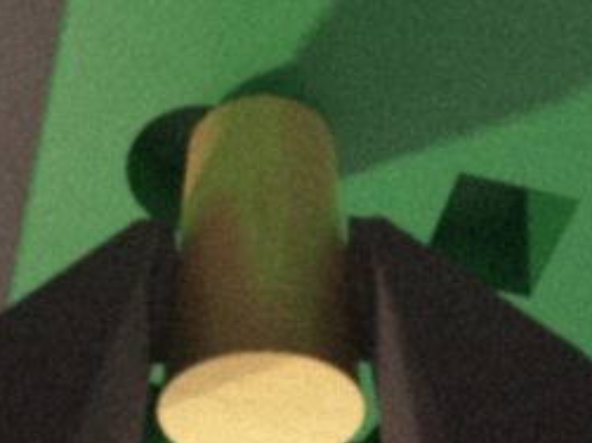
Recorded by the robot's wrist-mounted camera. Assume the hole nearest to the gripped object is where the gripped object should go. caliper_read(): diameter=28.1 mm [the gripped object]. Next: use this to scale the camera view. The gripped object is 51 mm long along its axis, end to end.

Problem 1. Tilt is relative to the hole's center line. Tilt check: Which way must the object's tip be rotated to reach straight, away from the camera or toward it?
The tip must be rotated 10° away from the camera.

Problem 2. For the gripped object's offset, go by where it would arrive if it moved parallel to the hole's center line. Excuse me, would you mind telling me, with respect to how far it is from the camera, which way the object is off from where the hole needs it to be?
Too near the camera

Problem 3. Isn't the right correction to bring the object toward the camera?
No

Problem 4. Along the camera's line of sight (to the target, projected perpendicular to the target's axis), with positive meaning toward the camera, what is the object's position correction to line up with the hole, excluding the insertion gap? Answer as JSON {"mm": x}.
{"mm": -7}

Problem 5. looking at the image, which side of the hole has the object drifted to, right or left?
right
